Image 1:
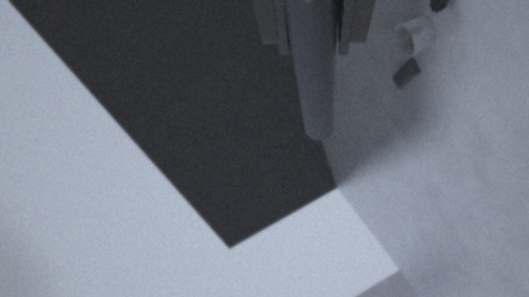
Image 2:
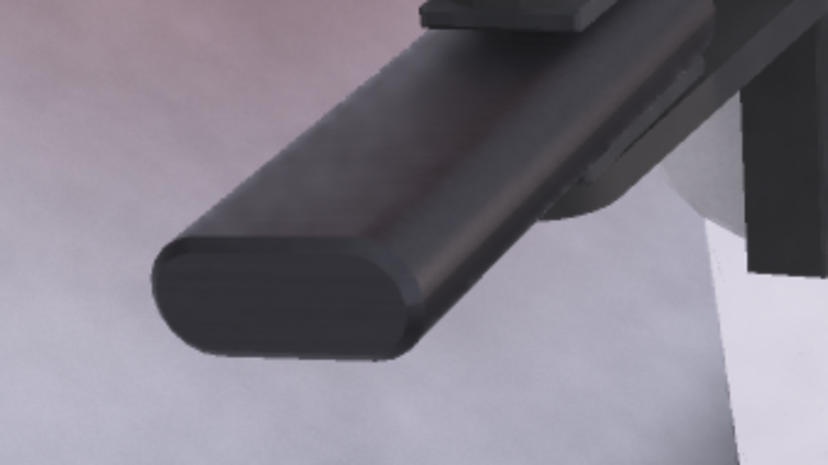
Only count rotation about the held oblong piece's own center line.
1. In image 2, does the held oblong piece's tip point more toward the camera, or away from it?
toward
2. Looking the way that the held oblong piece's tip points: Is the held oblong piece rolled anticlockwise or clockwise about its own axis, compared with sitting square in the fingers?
clockwise
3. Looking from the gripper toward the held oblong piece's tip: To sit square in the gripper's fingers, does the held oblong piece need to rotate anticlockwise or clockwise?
anticlockwise
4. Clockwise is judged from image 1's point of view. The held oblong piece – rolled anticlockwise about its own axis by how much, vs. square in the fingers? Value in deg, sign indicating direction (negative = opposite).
-5
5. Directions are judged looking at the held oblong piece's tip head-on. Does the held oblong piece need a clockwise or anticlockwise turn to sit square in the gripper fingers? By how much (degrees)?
clockwise, 5°
